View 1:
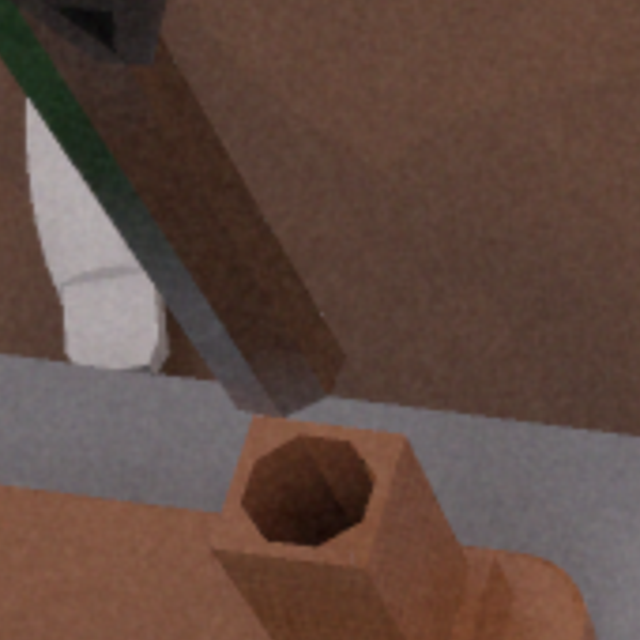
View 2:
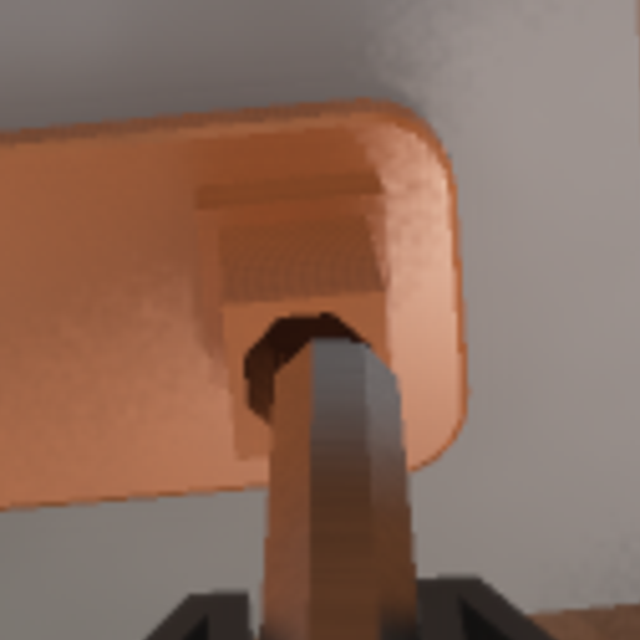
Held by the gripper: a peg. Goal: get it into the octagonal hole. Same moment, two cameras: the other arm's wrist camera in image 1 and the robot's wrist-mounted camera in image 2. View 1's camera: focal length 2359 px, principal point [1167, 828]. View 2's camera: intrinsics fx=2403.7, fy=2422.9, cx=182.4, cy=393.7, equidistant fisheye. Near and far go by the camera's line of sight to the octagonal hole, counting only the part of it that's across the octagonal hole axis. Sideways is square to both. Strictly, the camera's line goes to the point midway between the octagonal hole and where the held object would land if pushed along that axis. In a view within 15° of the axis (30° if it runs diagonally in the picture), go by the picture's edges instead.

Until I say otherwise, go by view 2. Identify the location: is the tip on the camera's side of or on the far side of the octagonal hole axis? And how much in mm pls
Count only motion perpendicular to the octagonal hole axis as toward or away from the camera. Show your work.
View 2: tip at [335, 398], octagonal hole at [310, 377]
View 1: tip at [284, 369], octagonal hole at [308, 490]
Let g be the gap along the axis, d the offset away from view 2's camera, and s the offset to the right in view 2
s ≈ 1.9 mm
In view 2 it looks 2.0 mm out along the axis: 0.33 g + 0.94 d - 0.01 s = 2.0
In view 1 it looks 9.9 mm out along the axis: 0.58 g - 0.66 d - 0.48 s = 9.9
Solving: g = 15.1 mm, d = -3.1 mm
So: camera's side, 3.1 mm

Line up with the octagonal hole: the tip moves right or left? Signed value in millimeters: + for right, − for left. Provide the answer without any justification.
-1.9

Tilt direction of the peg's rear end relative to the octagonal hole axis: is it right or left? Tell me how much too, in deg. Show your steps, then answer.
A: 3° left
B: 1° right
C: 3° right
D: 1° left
Tip at [335, 398]
30 mm back along its center line: [338, 544]
If it were straight, that would be at [360, 544]
The difference has a component of 22.4 px left
At about 14.44 px/mm, that's 22.4 / 14.44 = 1.6 mm
Its rear end leans asin(1.6 / 30) = 3° that way, so its tip points right
So: A
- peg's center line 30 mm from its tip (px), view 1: [137, 133]
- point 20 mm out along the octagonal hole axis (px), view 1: [235, 364]
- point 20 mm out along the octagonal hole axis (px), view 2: [322, 459]
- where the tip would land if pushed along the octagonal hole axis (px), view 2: [325, 340]
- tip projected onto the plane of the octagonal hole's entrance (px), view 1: [335, 462]

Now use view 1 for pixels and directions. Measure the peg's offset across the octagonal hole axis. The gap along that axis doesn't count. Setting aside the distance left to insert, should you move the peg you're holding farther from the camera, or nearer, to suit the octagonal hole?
Nearer

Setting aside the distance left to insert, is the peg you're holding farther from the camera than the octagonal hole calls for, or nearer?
Farther
